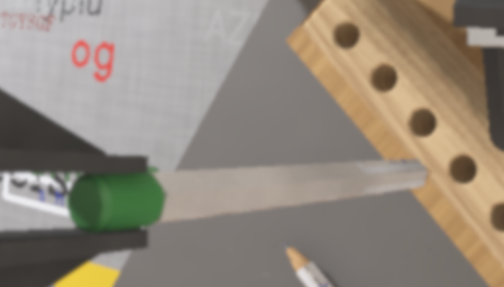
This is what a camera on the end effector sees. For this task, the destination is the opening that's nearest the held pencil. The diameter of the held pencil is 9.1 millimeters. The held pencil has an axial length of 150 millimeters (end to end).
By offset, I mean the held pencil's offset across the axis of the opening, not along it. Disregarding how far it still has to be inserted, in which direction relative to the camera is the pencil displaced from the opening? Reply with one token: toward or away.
away

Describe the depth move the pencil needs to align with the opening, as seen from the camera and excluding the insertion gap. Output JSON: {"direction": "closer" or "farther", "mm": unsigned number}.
{"direction": "closer", "mm": 2}
